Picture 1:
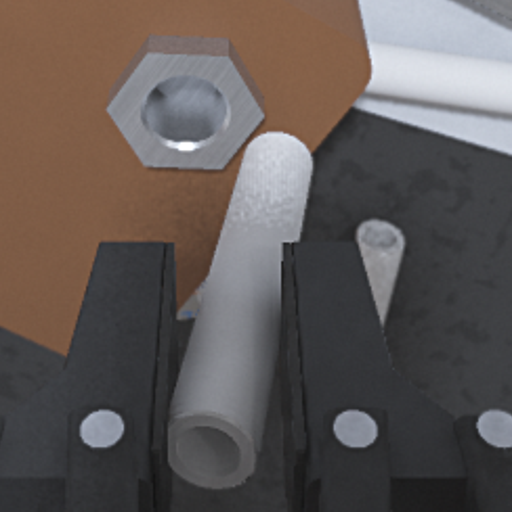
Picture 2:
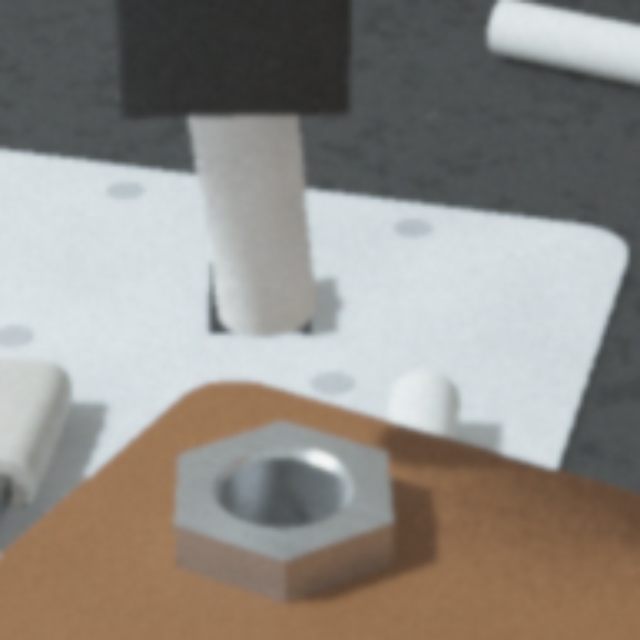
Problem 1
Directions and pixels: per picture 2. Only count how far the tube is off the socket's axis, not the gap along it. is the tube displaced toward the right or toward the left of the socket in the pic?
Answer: toward the left

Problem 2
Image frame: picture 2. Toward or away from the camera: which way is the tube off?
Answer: Away from the camera

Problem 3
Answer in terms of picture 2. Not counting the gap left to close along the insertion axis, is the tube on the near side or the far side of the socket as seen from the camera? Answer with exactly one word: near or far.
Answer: far

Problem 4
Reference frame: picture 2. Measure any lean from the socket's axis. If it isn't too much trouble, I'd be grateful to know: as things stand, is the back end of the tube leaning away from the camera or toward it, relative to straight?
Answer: Toward

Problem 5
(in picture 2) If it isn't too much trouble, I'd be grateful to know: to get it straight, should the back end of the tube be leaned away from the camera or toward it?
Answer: Away

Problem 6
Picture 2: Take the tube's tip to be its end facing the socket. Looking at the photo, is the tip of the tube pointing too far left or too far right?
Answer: It's pointing too far right.

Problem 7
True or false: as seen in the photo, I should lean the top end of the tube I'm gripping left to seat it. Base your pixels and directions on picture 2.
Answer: False
